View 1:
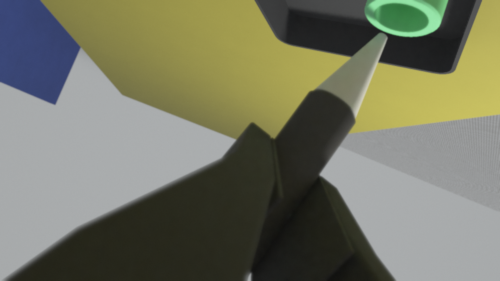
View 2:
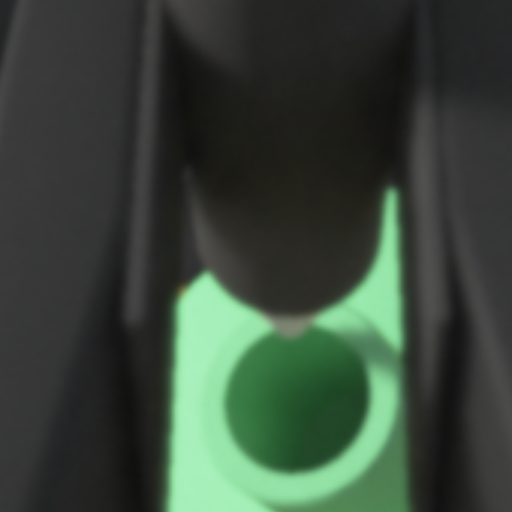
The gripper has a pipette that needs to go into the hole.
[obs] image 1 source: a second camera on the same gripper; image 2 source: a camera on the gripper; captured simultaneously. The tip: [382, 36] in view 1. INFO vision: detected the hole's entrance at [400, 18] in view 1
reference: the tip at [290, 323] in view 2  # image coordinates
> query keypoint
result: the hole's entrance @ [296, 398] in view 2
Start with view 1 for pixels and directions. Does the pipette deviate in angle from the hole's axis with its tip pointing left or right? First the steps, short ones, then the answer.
Tip at [382, 36]
30 mm back along its center line: [310, 137]
If it were straight, that would be at [342, 155]
The difference has a component of 35.0 px left
At about 4.53 px/mm, that's 35.0 / 4.53 = 7.7 mm
Its back end leans asin(7.7 / 30) = 15° that way, so its tip points right
So: right
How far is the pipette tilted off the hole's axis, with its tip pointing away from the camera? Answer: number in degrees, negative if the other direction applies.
7
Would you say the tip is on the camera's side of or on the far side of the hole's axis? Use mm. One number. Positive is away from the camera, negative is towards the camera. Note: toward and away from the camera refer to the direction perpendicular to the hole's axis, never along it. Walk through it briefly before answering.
View 1: tip at [382, 36], hole at [400, 18]
View 2: tip at [290, 323], hole at [296, 398]
Let g be the gap along the axis, d the offset away from view 1's camera, and s the offset to the right in view 1
s ≈ -2.4 mm
In view 1 it looks 4.6 mm out along the axis: 0.87 g + 0.49 d + 0.01 s = 4.6
In view 2 it looks 4.1 mm out along the axis: 0.37 g + 0.86 d + 0.35 s = 4.1
Solving: g = 2.7 mm, d = 4.6 mm
So: 4.6
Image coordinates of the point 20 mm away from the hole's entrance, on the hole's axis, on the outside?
[372, 101]
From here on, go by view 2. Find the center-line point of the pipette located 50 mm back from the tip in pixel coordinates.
[289, 56]
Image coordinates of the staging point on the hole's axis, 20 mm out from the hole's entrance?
[215, 327]
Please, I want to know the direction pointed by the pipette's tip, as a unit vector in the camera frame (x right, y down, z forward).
[0.00, 0.39, 0.92]
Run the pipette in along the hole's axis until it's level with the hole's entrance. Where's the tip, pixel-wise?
[300, 333]
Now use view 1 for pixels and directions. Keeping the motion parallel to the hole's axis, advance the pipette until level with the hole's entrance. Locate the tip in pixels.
[386, 25]
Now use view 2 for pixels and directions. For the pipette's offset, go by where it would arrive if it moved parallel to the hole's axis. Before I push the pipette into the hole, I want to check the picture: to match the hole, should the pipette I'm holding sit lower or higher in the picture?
lower
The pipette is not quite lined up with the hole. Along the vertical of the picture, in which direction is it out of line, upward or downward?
Upward
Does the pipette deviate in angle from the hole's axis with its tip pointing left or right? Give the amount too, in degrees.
left, 16°
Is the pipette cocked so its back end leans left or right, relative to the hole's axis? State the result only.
right
